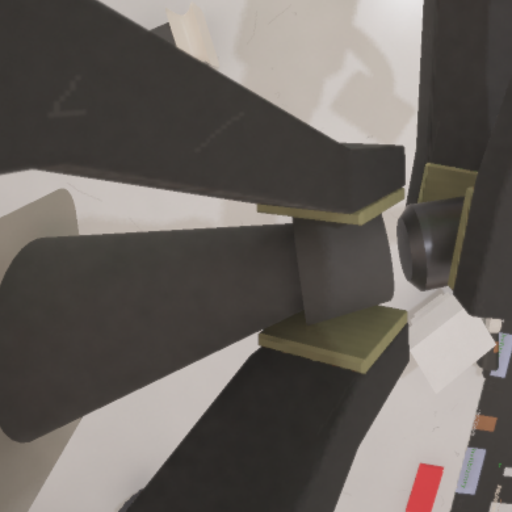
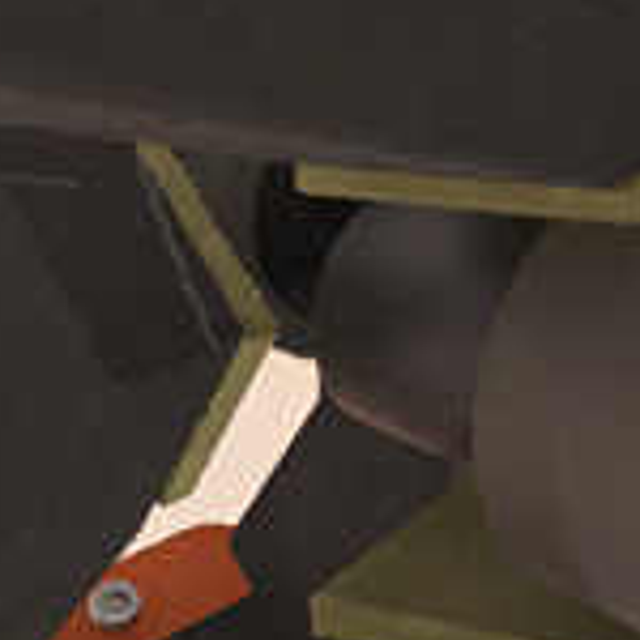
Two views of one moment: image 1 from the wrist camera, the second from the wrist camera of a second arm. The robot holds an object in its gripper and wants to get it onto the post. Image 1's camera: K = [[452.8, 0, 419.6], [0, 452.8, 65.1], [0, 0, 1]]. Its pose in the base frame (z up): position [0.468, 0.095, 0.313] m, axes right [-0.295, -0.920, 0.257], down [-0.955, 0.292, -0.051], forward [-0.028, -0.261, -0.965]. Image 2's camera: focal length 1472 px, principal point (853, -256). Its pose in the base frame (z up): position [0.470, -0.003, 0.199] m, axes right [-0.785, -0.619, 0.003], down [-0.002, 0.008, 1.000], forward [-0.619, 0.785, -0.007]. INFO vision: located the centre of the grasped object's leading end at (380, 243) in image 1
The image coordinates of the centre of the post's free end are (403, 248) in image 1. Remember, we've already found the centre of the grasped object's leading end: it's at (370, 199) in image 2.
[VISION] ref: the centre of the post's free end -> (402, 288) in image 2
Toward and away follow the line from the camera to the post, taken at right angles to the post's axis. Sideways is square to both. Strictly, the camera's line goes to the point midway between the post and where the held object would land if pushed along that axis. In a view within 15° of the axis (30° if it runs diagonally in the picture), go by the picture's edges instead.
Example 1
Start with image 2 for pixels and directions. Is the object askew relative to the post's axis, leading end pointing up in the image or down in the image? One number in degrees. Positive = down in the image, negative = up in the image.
+1

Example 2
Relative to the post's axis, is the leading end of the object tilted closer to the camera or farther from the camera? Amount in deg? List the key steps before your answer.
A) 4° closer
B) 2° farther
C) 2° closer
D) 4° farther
Leading end at (370, 199)
10 mm back along its center line: (294, 176)
If it were straight, that would be at (285, 176)
The difference has a component of 8.8 px farther from the camera
At about 12.79 px/mm, that's 8.8 / 12.79 = 0.7 mm
Its rear end leans asin(0.7 / 10) = 4° that way, so its leading end points closer to the camera
Final answer: A

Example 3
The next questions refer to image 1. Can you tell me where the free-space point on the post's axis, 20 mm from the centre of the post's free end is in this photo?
(288, 270)

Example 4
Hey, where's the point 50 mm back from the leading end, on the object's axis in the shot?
(66, 324)

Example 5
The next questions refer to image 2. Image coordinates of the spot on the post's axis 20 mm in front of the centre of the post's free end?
(234, 232)

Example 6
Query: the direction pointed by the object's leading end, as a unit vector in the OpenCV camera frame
[0.74, -0.05, -0.67]

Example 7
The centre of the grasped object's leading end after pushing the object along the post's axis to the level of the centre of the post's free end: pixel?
(402, 208)

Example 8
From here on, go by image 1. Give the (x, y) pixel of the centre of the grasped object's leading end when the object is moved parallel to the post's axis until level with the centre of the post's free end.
(397, 240)

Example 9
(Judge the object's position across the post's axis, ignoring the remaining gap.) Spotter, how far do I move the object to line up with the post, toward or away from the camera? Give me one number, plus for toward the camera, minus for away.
+4.6 mm

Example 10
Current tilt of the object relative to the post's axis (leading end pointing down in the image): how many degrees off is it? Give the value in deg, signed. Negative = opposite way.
-4

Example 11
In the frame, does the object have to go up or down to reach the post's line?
It has to go down in the frame.

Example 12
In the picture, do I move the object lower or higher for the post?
Move it lower in the picture.
